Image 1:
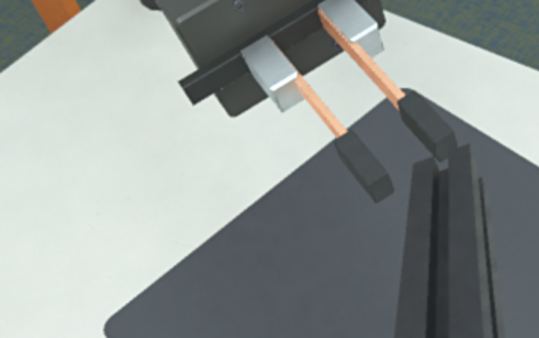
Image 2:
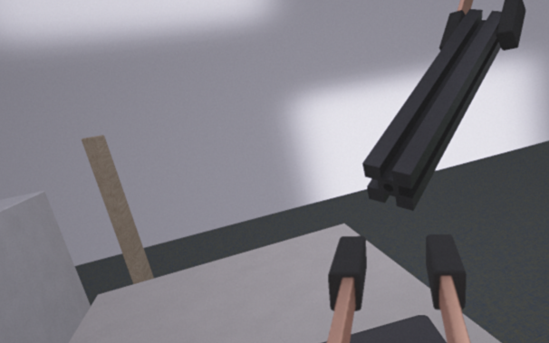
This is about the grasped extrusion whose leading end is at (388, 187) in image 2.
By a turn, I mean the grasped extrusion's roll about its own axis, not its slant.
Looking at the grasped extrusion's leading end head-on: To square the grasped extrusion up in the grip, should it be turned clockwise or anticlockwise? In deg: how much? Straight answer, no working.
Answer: 19° anticlockwise
